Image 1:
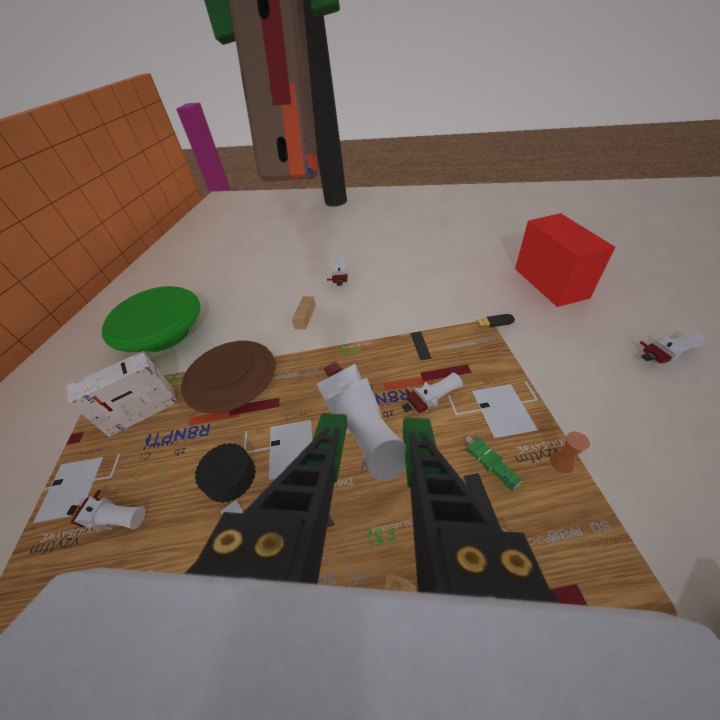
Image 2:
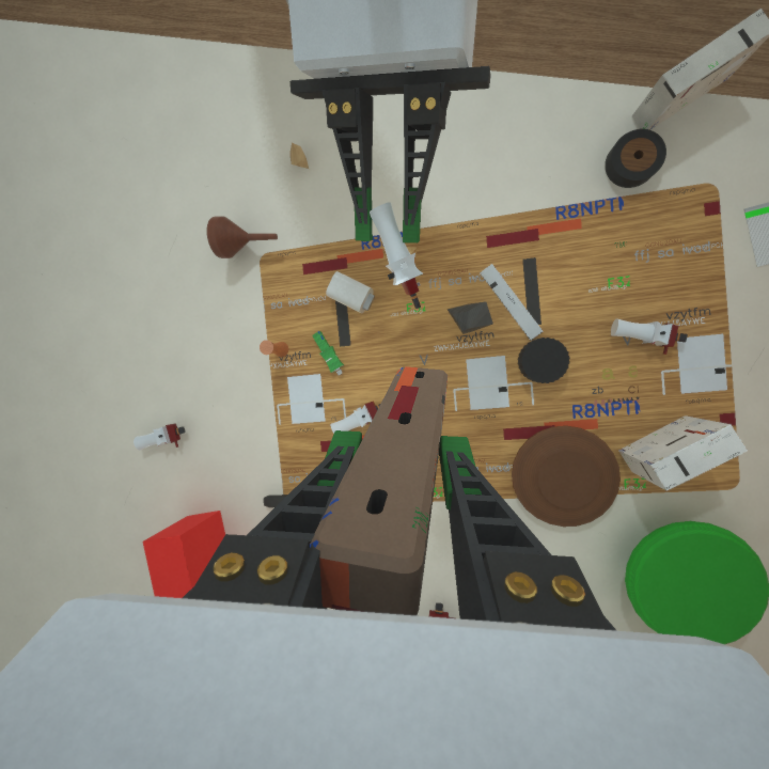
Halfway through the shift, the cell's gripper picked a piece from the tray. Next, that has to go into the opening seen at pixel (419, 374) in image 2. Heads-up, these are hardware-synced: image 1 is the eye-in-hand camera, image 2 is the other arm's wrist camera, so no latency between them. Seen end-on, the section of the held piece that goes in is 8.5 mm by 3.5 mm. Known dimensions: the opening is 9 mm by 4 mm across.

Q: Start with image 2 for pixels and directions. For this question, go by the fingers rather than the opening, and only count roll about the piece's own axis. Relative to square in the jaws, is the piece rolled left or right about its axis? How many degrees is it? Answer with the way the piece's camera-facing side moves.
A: 21 degrees right

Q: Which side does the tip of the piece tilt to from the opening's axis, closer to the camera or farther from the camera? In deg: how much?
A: 2 degrees closer

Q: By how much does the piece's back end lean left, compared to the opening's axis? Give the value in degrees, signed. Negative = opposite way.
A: 24

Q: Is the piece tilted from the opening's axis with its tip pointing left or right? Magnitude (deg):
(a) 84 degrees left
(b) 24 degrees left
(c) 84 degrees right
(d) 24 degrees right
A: d

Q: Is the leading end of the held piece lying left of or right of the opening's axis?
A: left

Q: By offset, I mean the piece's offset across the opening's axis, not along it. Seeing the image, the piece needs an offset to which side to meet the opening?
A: The right

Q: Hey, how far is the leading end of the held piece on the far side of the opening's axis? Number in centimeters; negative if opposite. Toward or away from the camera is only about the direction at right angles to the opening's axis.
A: 9.8

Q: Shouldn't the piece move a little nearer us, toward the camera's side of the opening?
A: Yes

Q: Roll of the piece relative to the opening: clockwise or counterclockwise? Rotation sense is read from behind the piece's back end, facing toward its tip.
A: counterclockwise

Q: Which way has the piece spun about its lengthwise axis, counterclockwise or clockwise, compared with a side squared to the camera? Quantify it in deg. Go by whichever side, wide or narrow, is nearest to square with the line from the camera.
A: Unclear from this view: somewhere between 7 degrees clockwise and 31 degrees counterclockwise. A closer look or another angle would help.
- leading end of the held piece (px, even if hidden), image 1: (331, 372)
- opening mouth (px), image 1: (282, 149)
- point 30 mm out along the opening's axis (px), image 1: (258, 143)
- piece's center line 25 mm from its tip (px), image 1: (347, 397)
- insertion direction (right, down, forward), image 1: [0.06, -0.47, 0.88]
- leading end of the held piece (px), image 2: (418, 307)
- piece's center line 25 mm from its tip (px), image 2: (404, 272)
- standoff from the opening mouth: 1.2 cm
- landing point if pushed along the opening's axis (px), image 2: (417, 325)
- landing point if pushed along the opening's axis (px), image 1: (334, 360)

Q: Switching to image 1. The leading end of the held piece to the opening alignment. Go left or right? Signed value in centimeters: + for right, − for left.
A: -1.8

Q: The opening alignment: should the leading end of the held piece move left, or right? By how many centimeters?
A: 1.8 cm left
